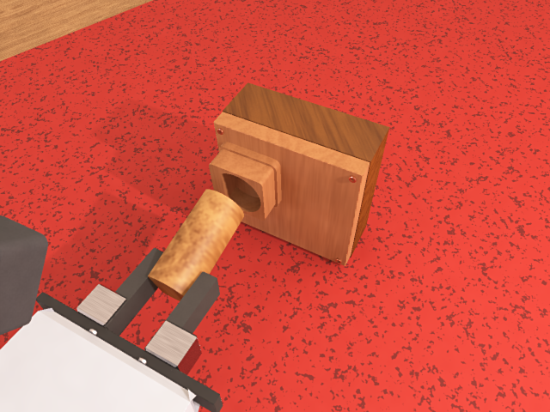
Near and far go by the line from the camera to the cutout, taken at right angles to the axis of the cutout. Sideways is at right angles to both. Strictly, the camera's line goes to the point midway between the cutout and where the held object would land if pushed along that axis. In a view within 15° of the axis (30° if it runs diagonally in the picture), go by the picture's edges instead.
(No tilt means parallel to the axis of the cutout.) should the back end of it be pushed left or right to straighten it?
left

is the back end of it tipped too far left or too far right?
right

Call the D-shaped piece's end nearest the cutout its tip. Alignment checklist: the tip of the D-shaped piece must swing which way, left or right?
right

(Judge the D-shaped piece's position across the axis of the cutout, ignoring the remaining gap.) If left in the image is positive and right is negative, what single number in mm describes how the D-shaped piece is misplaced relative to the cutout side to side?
+3.6 mm

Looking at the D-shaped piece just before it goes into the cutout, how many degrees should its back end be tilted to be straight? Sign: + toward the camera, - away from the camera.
+7°
